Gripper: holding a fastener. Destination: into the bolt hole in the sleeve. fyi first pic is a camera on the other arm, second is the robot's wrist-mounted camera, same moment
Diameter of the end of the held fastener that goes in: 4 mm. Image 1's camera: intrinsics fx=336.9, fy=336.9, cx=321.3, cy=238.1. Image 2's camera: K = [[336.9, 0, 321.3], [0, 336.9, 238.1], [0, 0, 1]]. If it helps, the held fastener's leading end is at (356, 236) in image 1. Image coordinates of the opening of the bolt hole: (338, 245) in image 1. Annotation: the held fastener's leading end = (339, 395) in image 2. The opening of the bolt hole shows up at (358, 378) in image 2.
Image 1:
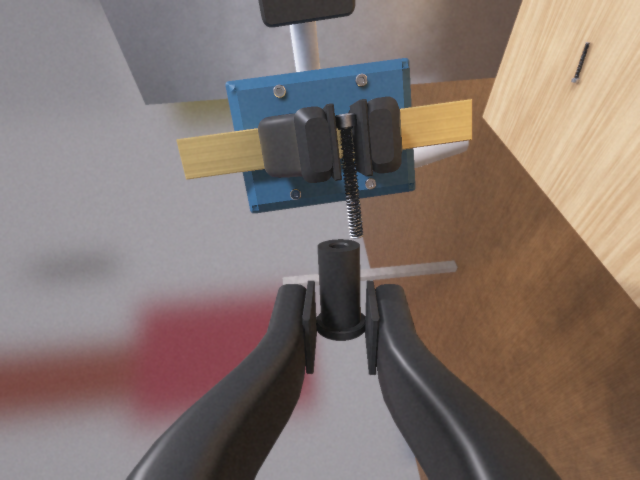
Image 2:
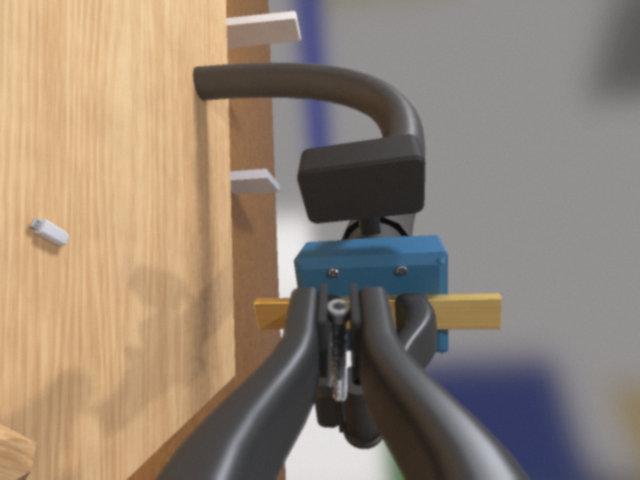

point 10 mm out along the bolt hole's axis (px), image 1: (337, 207)
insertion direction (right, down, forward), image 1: [0.04, 0.96, 0.28]
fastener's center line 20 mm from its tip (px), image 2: (339, 343)
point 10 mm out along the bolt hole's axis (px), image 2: (356, 354)
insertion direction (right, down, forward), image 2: [0.12, 0.89, 0.45]
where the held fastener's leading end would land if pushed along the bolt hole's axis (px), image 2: (339, 396)
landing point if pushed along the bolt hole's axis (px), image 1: (356, 237)

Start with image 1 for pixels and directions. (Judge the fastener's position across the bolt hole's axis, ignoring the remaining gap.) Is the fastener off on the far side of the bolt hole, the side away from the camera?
Yes

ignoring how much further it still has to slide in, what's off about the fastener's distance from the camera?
it's too far

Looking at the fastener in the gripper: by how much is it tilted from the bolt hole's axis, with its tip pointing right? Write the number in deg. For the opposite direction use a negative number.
5

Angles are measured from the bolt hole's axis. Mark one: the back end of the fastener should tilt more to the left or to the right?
right

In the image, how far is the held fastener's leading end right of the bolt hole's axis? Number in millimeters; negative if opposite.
4.9

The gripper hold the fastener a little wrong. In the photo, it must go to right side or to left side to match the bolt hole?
Left side

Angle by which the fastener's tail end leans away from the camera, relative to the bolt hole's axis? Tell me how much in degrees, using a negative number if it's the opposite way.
-1

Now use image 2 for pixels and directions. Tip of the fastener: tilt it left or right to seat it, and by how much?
Right by 5°

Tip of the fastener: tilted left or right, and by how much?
Left by 5°
